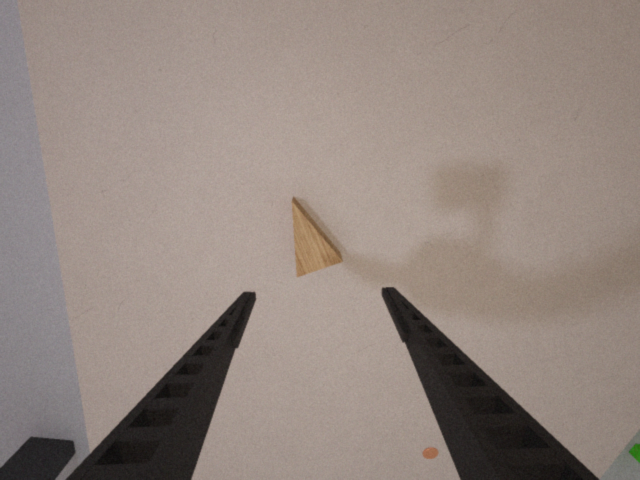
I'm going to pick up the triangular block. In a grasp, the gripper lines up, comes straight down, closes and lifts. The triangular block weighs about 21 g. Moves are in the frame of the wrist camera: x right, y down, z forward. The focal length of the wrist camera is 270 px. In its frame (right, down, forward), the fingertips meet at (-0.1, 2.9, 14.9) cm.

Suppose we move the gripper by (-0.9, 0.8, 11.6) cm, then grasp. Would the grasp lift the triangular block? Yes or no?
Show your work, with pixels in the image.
Open fingertips: (275, 279) and (345, 276)
Their height above the table: 0.9 cm
Way in: clear.
Between the pads: nothing. They close 0.5 cm to the side of it.
Answer: No

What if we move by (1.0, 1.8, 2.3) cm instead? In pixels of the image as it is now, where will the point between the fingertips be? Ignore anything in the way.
(334, 314)

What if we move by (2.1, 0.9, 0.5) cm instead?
(355, 307)
